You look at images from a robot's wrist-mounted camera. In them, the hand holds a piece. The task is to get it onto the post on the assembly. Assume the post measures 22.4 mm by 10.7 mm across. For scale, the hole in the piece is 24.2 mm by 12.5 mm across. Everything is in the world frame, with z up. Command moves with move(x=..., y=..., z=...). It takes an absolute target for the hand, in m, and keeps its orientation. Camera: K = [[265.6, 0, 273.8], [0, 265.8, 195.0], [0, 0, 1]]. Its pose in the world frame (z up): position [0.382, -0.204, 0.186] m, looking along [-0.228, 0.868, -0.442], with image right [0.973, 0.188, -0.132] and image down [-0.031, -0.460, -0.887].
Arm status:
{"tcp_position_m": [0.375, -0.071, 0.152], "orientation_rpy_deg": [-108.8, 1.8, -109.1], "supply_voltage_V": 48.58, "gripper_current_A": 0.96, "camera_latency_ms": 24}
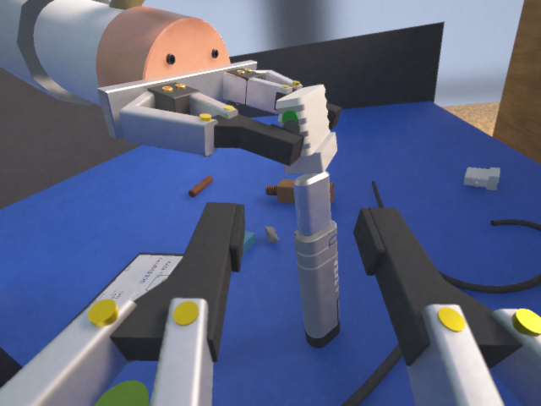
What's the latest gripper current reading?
0.96 A

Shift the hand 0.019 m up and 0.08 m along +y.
move(x=0.375, y=0.009, z=0.171)
